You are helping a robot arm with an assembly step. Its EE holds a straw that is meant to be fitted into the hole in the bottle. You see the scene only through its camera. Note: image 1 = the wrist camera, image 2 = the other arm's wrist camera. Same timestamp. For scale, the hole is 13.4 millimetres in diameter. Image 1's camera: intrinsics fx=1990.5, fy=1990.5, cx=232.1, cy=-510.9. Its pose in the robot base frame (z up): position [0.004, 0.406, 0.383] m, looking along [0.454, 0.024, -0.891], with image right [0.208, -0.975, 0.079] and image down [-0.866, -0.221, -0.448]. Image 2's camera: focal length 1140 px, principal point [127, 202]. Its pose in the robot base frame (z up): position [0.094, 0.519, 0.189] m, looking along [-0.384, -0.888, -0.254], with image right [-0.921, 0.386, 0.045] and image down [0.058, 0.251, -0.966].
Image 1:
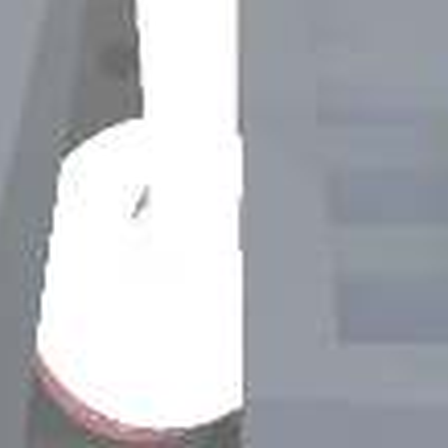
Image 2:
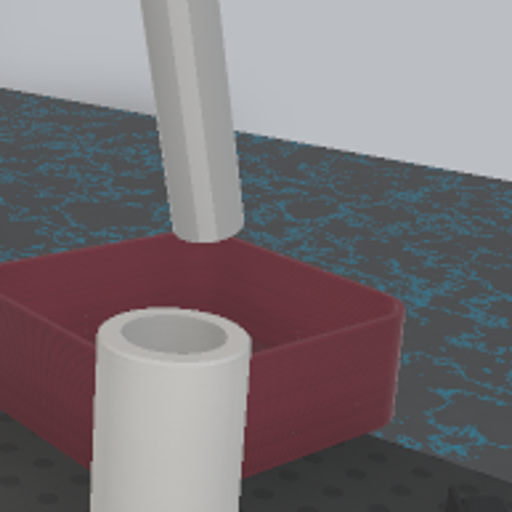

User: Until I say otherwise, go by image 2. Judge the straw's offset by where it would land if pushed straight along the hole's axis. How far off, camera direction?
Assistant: 2.8 mm too far from the camera.
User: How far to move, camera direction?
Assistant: 2.8 mm toward the camera.
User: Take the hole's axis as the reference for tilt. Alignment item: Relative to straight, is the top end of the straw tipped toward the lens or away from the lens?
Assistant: The top end is tipped 13.9° toward the lens.
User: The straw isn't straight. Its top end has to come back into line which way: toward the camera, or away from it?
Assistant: away
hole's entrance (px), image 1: [188, 224]
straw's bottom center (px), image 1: [195, 251]
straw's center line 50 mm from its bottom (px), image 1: [187, 30]
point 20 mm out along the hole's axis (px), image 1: [199, 202]
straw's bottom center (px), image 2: [208, 224]
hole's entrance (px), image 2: [174, 333]
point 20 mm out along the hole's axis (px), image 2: [183, 178]
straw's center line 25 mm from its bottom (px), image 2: [183, 34]
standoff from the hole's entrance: 13.6 mm
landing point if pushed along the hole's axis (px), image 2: [201, 327]
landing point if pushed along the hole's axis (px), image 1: [187, 264]
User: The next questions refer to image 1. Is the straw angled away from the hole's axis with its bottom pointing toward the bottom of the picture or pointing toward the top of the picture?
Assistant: down
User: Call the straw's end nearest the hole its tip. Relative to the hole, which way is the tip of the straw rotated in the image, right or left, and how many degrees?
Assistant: Right, 4.4 degrees
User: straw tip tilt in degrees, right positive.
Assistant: 4.4
